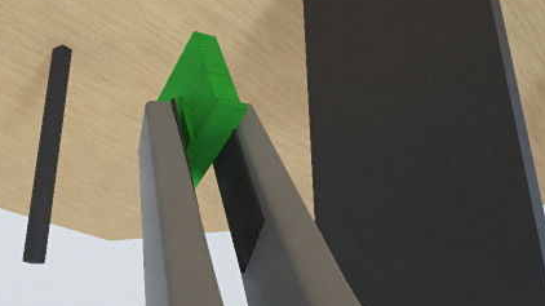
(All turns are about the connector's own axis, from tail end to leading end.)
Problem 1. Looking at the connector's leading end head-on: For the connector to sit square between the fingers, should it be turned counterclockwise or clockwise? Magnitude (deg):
15.3° clockwise
